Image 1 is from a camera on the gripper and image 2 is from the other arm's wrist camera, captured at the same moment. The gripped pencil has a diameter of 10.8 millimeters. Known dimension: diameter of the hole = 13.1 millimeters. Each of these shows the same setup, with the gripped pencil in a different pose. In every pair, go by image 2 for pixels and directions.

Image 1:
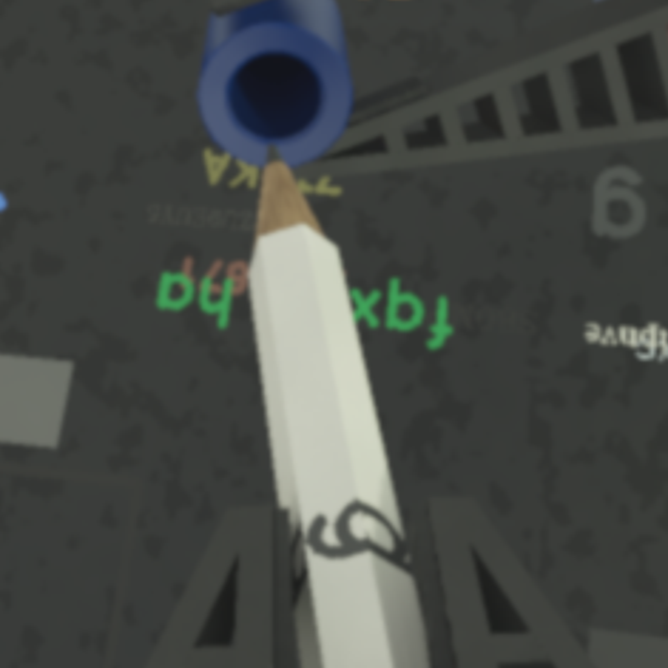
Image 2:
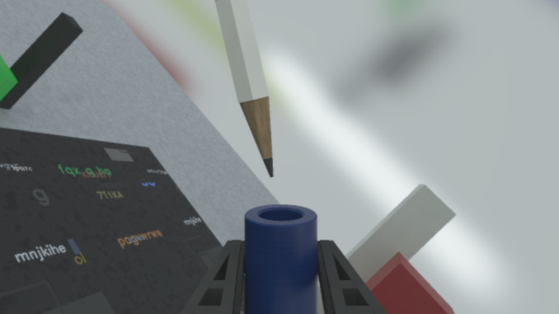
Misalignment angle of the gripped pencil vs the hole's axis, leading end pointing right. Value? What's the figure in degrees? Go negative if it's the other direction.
13
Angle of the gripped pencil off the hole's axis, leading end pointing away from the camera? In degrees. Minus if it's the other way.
3
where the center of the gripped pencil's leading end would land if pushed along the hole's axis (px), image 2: (271, 212)
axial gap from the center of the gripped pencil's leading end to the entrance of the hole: 10.7 mm

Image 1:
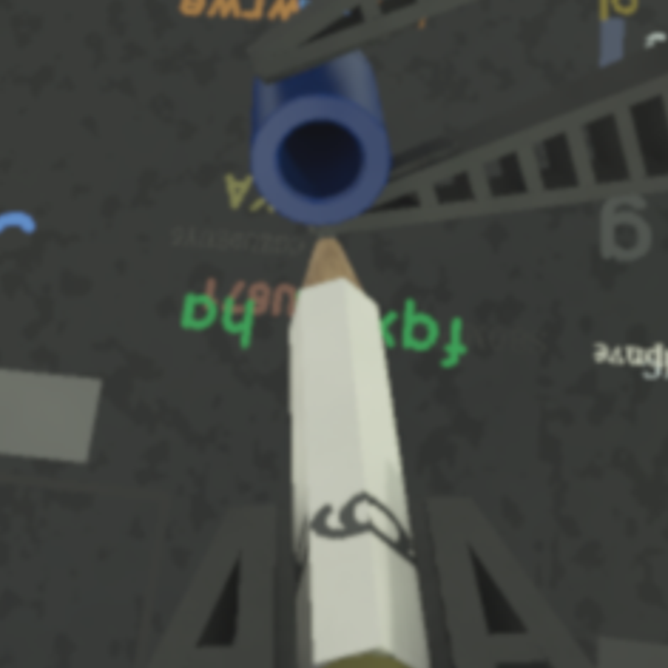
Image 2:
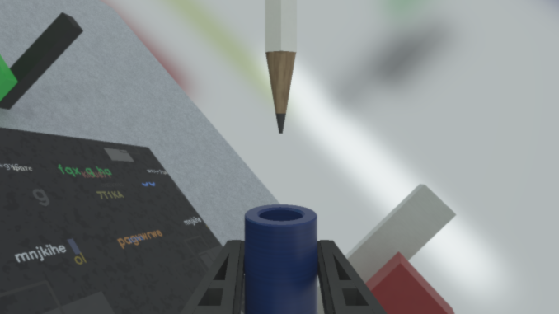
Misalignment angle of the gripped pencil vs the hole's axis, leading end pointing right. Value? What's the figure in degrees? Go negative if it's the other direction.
0
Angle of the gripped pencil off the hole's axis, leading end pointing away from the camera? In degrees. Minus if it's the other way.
0
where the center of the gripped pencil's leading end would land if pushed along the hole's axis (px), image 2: (280, 213)
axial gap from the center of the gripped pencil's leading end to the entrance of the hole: 24.0 mm

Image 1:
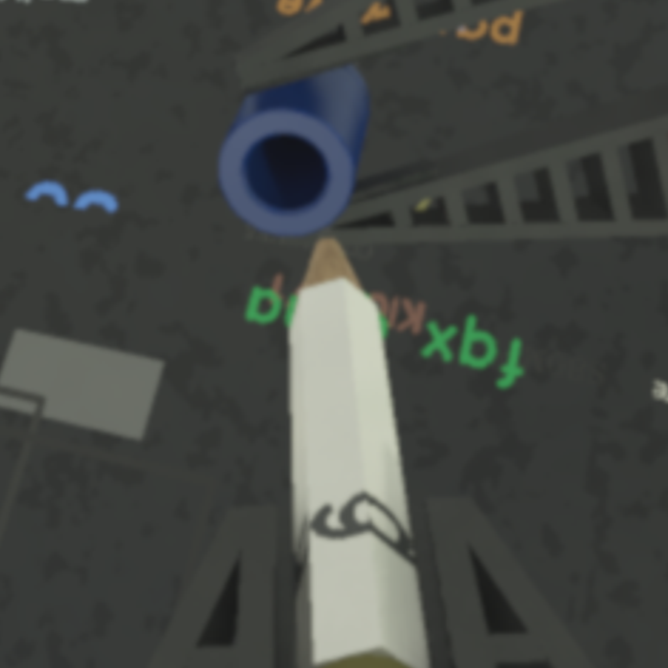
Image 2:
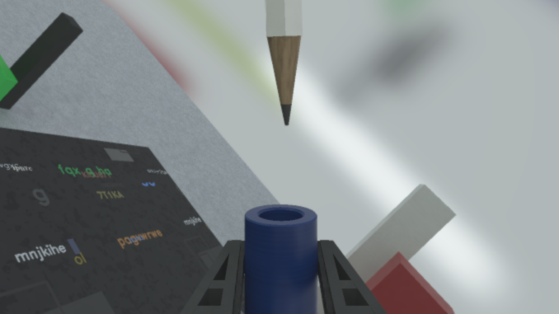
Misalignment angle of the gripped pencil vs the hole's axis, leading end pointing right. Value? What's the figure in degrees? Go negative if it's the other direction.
2
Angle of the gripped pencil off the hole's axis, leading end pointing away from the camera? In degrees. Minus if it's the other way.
8
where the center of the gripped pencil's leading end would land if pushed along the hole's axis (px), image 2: (286, 224)
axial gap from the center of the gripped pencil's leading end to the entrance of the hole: 27.1 mm

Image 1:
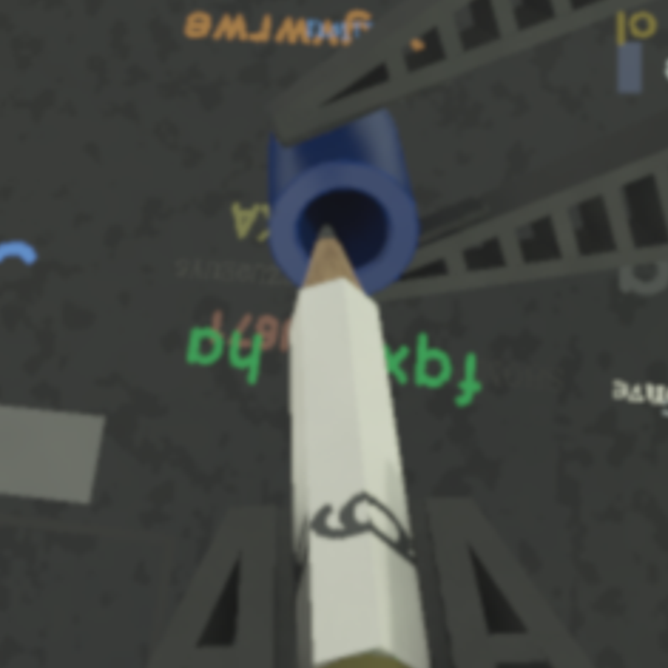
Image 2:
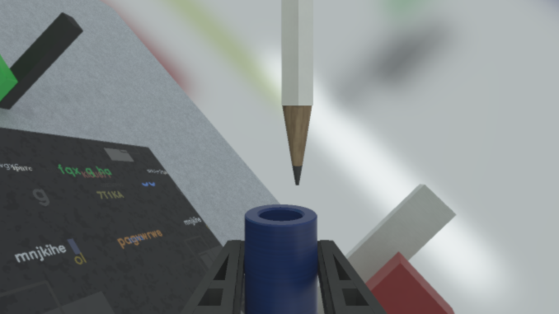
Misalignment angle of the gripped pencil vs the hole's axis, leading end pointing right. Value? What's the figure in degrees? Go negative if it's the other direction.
0
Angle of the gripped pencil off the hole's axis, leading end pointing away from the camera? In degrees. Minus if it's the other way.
0
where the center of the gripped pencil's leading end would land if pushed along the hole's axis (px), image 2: (297, 212)
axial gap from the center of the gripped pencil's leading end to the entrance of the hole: 8.2 mm

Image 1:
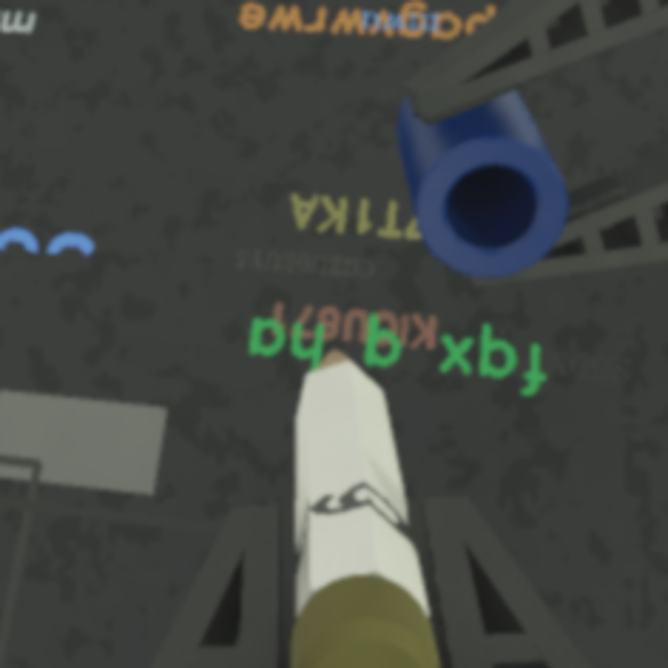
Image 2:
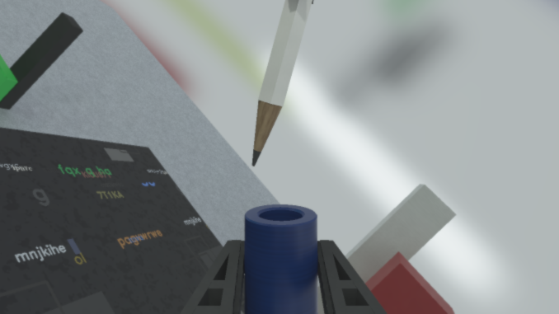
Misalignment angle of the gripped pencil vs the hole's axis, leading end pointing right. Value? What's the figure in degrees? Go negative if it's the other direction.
-15
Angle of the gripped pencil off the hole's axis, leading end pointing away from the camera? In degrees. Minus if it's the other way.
4
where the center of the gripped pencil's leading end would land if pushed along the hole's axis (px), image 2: (253, 192)
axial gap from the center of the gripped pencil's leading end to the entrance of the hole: 9.8 mm

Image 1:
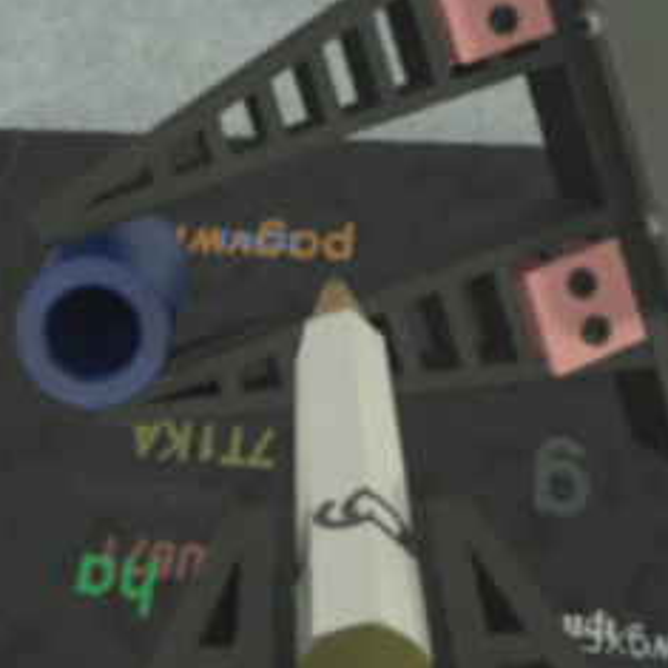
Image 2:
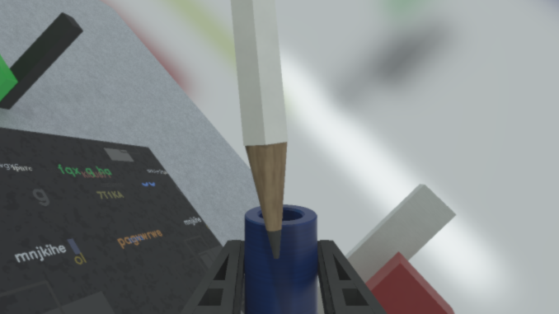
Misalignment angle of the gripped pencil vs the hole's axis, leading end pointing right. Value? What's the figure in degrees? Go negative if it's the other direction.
5
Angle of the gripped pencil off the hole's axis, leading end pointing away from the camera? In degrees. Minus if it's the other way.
-2
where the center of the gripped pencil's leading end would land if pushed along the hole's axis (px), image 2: (276, 261)
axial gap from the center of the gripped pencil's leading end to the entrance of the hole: 0.8 mm
